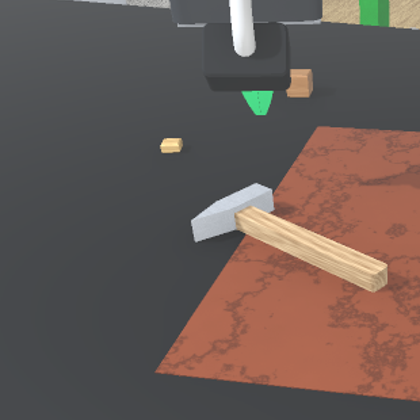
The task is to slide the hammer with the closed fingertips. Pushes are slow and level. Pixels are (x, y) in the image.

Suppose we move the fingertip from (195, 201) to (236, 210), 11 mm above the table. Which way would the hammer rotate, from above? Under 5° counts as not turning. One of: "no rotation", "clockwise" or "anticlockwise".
no rotation
